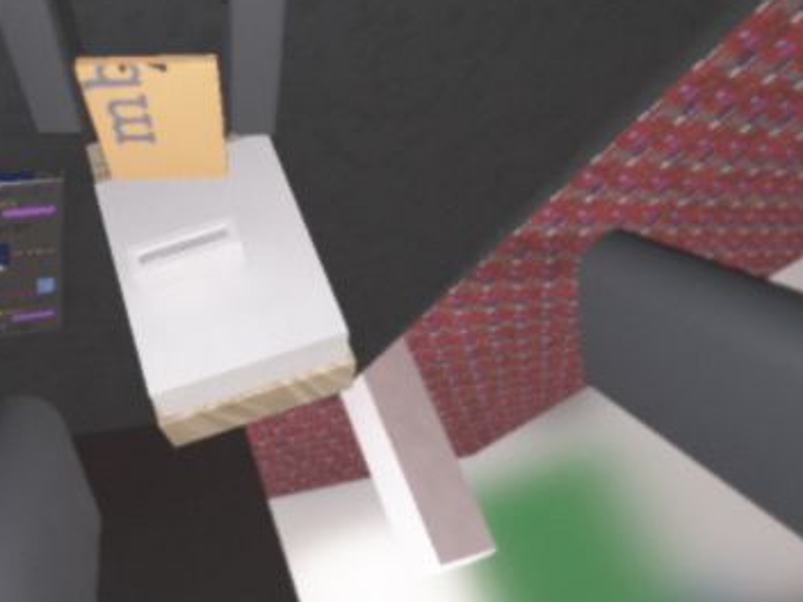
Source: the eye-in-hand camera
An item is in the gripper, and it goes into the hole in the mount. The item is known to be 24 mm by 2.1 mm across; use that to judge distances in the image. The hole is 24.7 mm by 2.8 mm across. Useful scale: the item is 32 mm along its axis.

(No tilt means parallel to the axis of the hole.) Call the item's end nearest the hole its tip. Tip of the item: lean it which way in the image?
Right

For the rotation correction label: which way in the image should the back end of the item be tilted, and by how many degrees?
Left, 4°

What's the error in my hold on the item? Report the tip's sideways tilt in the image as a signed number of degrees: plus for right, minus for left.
-4°

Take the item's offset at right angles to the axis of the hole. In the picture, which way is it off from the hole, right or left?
right

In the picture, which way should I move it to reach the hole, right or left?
left

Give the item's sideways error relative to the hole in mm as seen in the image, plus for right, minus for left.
+2.7 mm

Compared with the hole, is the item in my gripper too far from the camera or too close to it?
It's too close to the camera.

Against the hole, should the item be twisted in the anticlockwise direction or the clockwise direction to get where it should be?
anticlockwise
